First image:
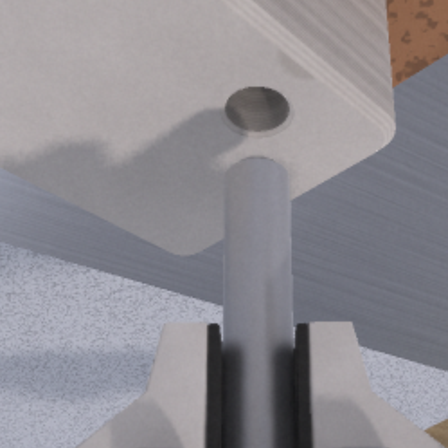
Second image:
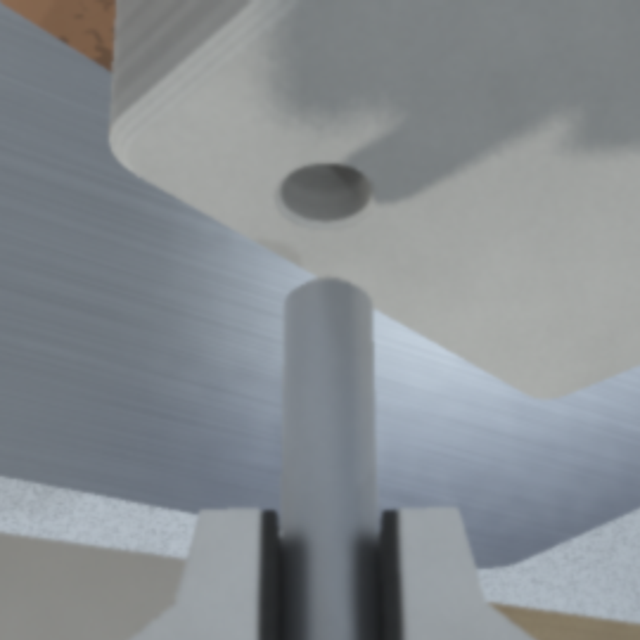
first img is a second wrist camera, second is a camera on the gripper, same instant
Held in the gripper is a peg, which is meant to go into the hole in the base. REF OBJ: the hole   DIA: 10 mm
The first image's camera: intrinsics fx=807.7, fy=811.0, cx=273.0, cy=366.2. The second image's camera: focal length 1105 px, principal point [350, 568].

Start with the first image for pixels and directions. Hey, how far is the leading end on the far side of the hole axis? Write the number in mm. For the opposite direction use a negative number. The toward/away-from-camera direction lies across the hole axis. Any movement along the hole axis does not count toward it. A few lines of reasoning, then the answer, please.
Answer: The first image: leading end at [256, 168], hole at [257, 113]
The second image: leading end at [328, 294], hole at [326, 198]
Let g be the gap along the axis, d the offset away from the first image's camera, and s the offset to the right in the first image
s ≈ 0.0 mm
In the first image it looks 7.7 mm out along the axis: 0.75 g + 0.66 d = 7.7
In the second image it looks 9.7 mm out along the axis: 0.79 g - 0.61 d - 0.01 s = 9.7
Solving: g = 11.3 mm, d = -1.2 mm
=> -1.2
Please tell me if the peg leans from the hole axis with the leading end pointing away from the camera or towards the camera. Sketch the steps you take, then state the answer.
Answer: Leading end at [256, 168]
30 mm back along its center line: [258, 358]
If it were straight, that would be at [255, 354]
The difference has a component of 4.2 px away from the camera
At about 3.19 px/mm, that's 4.2 / 3.19 = 1.3 mm
Its tail end leans asin(1.3 / 30) = 2° that way, so its leading end points towards the camera
=> Towards
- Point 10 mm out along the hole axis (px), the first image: [256, 166]
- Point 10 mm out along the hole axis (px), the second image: [328, 276]
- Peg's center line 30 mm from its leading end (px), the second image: [329, 554]
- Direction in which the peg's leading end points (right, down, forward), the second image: [-0.01, -0.93, 0.37]
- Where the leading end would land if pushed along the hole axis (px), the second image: [326, 205]
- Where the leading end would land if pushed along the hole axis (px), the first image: [257, 107]
